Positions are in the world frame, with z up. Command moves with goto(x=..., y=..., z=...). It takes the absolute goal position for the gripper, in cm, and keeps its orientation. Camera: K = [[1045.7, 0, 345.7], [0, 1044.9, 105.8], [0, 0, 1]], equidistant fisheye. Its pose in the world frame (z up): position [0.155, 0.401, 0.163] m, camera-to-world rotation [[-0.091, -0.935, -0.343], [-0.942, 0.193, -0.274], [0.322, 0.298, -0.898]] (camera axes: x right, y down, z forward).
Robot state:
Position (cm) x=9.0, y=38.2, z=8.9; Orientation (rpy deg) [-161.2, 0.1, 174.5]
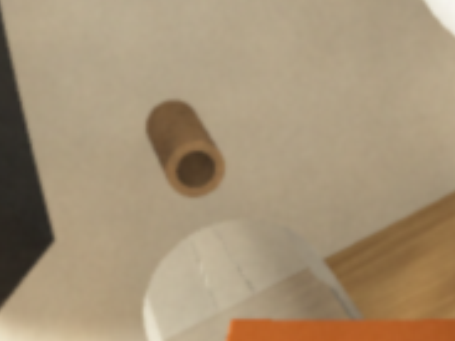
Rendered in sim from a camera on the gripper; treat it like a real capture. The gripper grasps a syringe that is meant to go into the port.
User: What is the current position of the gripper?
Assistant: x=9.0, y=38.2, z=8.9
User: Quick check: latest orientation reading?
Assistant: [-161.2, 0.1, 174.5]
